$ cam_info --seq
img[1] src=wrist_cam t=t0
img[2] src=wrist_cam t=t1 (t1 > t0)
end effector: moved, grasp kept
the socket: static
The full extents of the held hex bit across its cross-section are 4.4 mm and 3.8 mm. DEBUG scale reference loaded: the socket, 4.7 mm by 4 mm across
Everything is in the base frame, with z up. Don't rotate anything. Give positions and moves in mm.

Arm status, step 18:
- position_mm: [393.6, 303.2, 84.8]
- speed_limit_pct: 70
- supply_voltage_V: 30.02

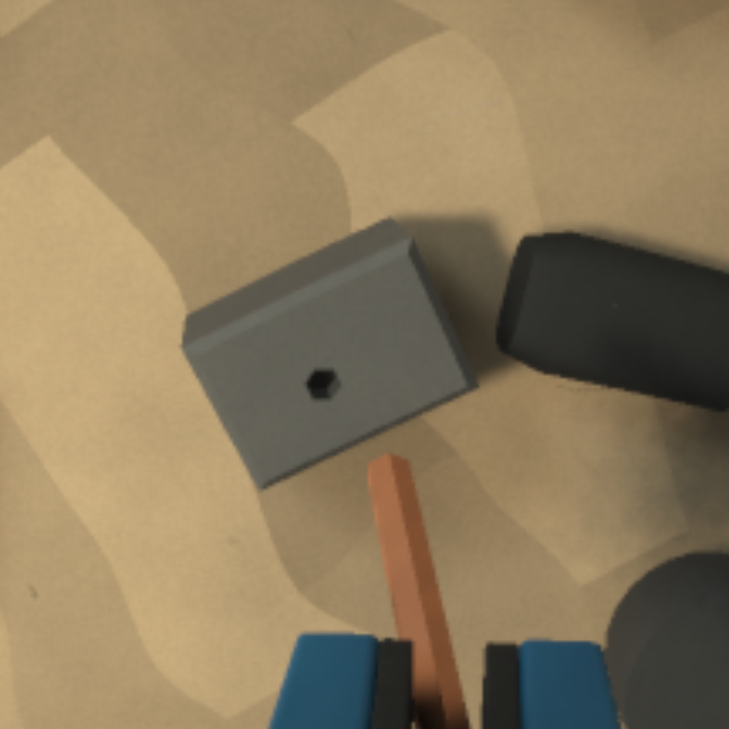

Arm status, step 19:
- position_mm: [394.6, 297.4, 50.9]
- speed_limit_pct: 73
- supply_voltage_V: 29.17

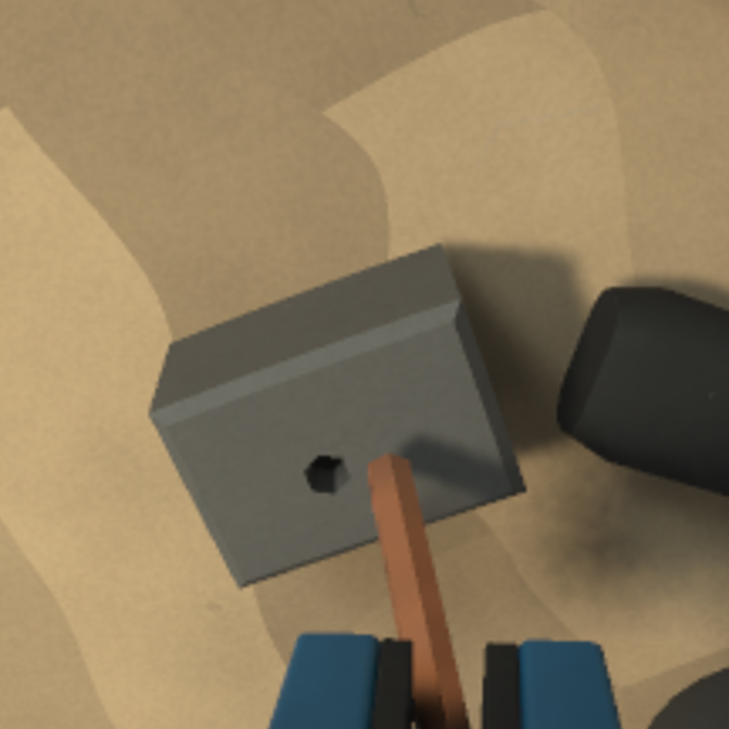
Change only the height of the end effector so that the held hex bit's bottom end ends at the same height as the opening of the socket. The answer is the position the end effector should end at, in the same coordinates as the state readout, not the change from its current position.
[394.6, 297.4, 47.2]
